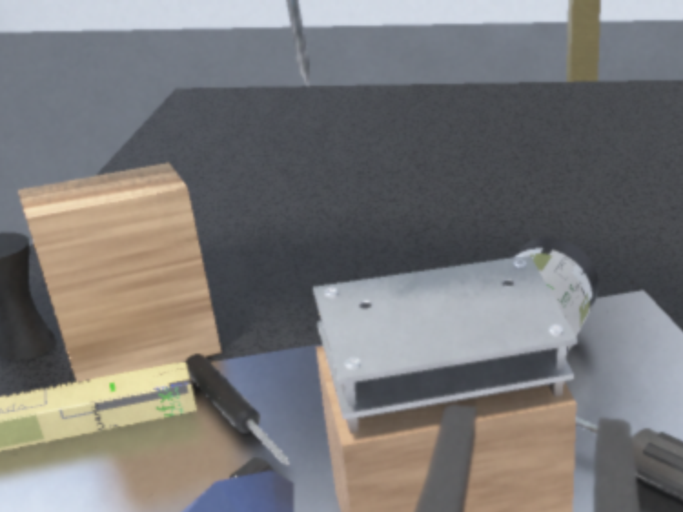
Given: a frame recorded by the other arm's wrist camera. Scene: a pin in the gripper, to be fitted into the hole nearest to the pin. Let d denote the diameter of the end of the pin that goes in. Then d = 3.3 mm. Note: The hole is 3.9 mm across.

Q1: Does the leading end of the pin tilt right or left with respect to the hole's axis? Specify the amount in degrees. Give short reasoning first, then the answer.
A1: Leading end at [307, 86]
20 mm back along its center line: [294, 12]
If it were straight, that would be at [299, 14]
The difference has a component of 5.1 px left
At about 3.78 px/mm, that's 5.1 / 3.78 = 1.3 mm
Its rear end leans asin(1.3 / 20) = 4° that way, so its leading end points right
Answer: right, 4°
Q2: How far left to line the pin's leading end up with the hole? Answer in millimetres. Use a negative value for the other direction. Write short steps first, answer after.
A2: Leading end at [307, 86], hole at [365, 304]
Gap along the axis ≈ 77.4 mm
Pushed straight in, it lands at [332, 309]
Its miss has a component of 33.6 px left
Scale that way ≈ 3.01 px/mm
Offset = 33.6 / 3.01 = 11.2 mm
Answer: -11.2
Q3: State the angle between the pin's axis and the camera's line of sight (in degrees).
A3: 70°
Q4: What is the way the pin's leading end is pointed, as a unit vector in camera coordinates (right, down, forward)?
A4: [0.06, 0.76, 0.65]
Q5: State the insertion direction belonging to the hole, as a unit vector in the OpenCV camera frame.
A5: [-0.02, 0.72, 0.69]
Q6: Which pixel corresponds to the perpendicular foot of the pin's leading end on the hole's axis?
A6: [347, 82]
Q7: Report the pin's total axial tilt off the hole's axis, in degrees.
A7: 6°
